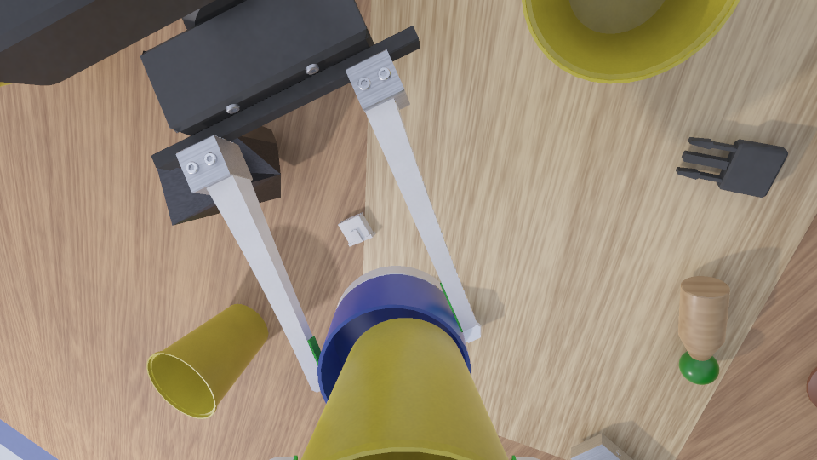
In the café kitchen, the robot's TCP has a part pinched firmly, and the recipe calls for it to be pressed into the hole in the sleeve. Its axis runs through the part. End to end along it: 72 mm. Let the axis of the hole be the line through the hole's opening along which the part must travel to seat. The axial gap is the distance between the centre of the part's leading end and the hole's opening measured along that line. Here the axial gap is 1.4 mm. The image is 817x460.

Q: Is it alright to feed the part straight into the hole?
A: Yes. It's lined up and straight, so guide it straight in.

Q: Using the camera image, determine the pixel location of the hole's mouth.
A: [394, 375]

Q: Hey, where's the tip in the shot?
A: [405, 371]

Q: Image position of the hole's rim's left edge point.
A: [321, 374]

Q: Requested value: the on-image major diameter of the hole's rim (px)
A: 146

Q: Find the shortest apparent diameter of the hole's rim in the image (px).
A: 129

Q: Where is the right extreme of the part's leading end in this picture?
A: [463, 373]

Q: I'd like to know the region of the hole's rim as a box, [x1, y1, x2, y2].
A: [321, 308, 467, 437]

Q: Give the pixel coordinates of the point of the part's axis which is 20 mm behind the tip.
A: [405, 407]

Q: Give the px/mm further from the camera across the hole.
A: 2.5

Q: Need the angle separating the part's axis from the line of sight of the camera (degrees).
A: 32

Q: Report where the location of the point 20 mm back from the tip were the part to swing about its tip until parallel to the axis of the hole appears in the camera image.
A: [405, 407]

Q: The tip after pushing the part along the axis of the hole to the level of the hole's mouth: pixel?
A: [405, 369]
